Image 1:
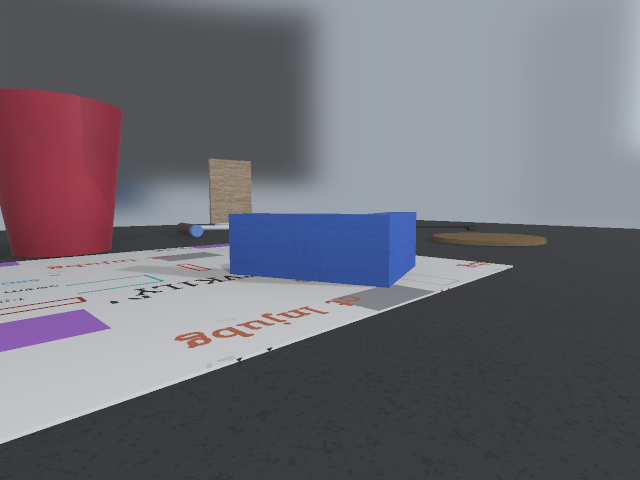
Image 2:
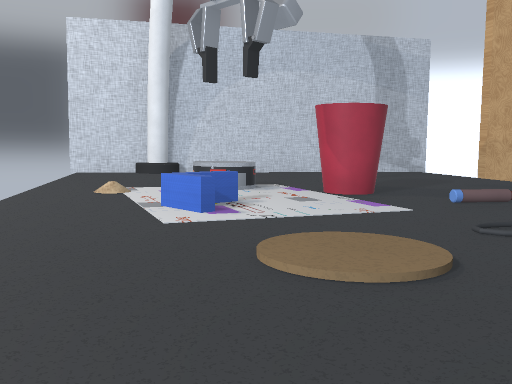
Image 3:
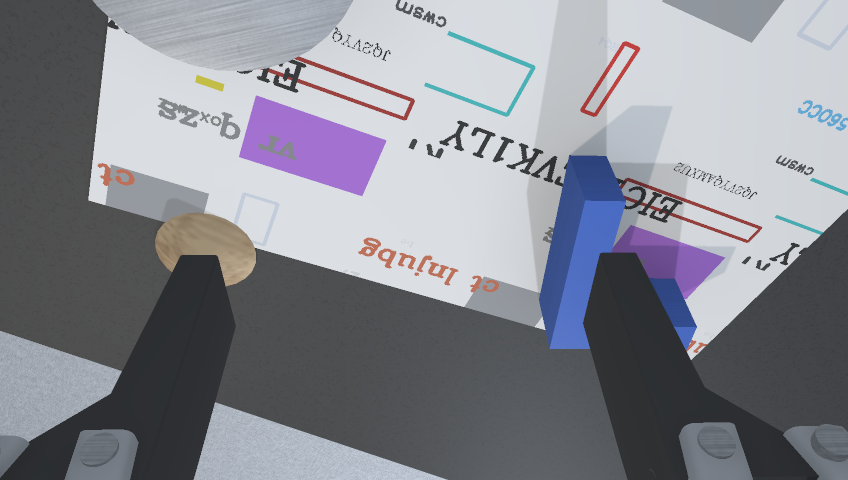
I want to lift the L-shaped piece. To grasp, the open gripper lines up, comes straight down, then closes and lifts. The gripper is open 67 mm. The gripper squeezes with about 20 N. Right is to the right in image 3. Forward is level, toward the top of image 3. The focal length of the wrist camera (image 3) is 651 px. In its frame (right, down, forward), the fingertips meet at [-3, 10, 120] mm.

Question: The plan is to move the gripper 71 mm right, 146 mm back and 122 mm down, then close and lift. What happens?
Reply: A finger hits the L-shaped piece on the way in.

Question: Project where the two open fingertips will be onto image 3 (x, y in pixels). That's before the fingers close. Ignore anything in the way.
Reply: [492, 328] and [633, 327]

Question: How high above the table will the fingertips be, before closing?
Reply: 14 mm
